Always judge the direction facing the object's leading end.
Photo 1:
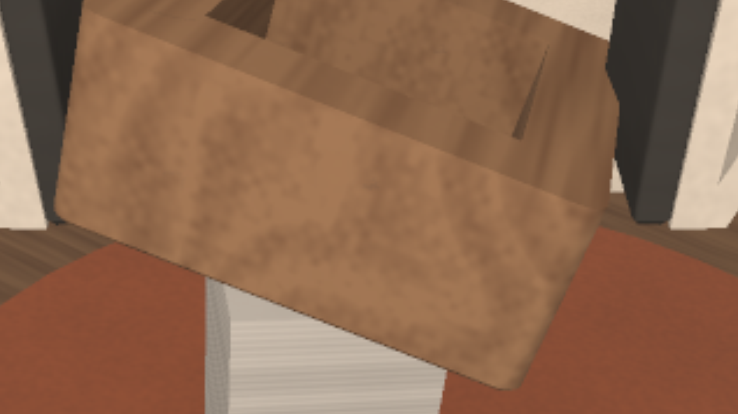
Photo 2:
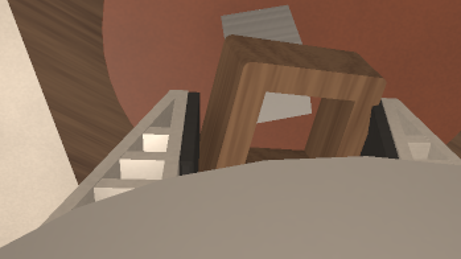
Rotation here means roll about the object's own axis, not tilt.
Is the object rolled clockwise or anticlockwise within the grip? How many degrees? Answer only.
anticlockwise, 12°
